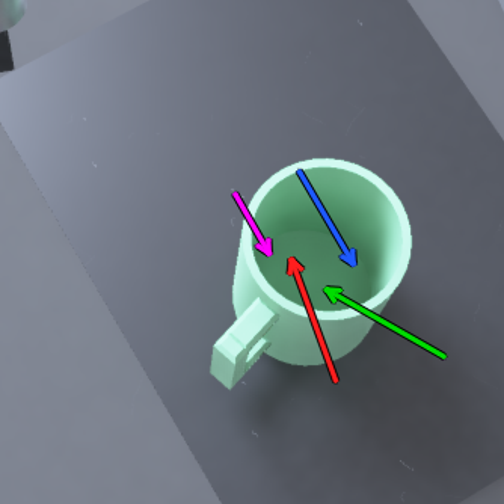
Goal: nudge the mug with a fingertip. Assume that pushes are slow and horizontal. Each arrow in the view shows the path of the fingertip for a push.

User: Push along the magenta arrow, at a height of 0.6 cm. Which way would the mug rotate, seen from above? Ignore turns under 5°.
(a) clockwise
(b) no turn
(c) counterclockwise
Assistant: b
